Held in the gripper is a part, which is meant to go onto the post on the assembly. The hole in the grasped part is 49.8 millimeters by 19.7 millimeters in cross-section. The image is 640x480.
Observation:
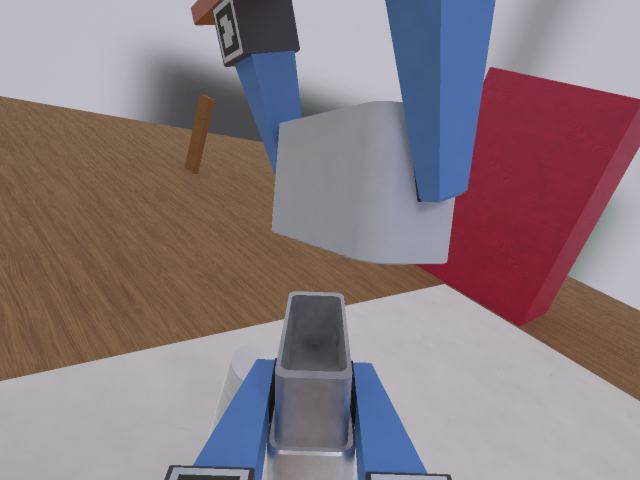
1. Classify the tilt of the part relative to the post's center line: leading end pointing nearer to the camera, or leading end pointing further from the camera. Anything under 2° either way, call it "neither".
nearer
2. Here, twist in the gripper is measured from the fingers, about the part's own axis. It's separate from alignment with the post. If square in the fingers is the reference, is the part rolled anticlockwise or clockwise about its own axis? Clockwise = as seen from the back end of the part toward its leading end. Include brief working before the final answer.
Across its leading end, its midline runs from (305, 243) to (383, 245)
Square in the fingers, that would run from (307, 244) to (382, 244)
So it's rolled about 4° clockwise
Answer: clockwise
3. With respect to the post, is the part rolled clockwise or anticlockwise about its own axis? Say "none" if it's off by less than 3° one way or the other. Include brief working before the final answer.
Across its leading end, its midline runs from (305, 243) to (383, 245)
Matched to the post, that would run from (300, 240) to (392, 248)
So it's rolled about 28° anticlockwise
Answer: anticlockwise
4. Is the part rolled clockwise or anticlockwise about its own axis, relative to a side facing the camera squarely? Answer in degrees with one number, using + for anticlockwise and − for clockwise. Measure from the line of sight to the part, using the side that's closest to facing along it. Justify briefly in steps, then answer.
Across its leading end, its midline runs from (305, 243) to (383, 245)
Square to the camera, that would run from (300, 239) to (393, 248)
So it's rolled about 33° anticlockwise
Answer: 33
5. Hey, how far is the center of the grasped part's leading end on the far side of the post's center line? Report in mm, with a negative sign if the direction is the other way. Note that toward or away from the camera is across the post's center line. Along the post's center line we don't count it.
-0.1
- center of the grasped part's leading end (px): (346, 244)
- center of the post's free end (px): (315, 326)
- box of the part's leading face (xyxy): [265, 229, 458, 264]
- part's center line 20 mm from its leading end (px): (354, 167)
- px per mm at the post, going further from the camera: 1.7
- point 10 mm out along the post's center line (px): (316, 294)
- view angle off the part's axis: 83°
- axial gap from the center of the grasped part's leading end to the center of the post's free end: 24.7 mm
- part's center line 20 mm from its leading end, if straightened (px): (351, 167)
